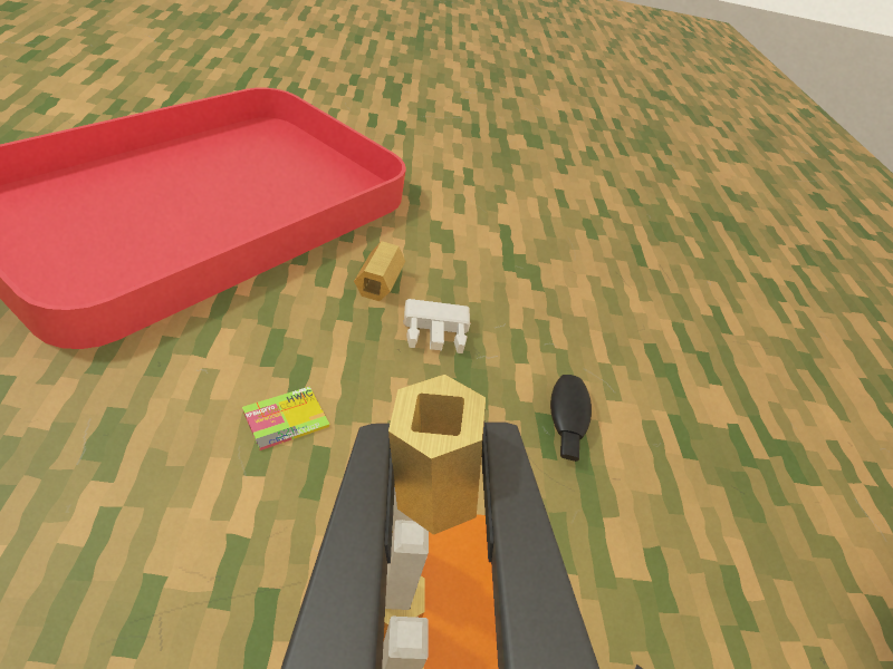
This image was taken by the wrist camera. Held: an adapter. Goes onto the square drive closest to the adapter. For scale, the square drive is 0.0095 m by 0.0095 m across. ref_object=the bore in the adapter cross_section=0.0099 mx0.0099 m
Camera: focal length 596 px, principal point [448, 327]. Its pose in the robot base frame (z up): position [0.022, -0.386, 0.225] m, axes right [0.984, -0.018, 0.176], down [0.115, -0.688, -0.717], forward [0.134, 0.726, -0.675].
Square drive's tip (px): [412, 533]
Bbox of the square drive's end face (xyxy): [397, 519, 426, 548]
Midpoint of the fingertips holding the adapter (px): [438, 431]
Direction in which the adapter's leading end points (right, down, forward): [0.00, 0.71, 0.70]
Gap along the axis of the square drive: 27 mm
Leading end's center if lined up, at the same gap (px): [427, 479]
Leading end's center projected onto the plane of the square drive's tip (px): [422, 546]
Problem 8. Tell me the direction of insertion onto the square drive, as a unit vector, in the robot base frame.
[0.00, 0.00, -1.00]
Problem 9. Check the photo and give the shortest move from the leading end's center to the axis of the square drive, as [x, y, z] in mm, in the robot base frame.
[-2.9, 3.5, 0.0]
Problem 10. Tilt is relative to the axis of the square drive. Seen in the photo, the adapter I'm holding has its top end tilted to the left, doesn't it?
Yes
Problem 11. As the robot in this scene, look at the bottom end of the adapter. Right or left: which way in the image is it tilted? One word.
right
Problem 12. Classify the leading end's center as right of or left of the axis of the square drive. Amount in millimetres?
Right, 4 mm
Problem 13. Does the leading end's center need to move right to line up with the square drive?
No
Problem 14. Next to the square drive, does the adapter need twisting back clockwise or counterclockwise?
counterclockwise
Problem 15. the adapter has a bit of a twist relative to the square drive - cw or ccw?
cw
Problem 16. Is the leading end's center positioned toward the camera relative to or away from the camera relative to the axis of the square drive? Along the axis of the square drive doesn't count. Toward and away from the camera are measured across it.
Toward
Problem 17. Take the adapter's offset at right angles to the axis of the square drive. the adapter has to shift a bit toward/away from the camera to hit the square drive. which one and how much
away, 3 mm
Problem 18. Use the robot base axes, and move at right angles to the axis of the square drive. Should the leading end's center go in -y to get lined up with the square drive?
No
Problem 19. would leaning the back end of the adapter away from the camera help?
yes
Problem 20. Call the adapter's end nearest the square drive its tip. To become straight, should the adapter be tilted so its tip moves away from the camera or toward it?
It should be tilted so its tip moves toward the camera.
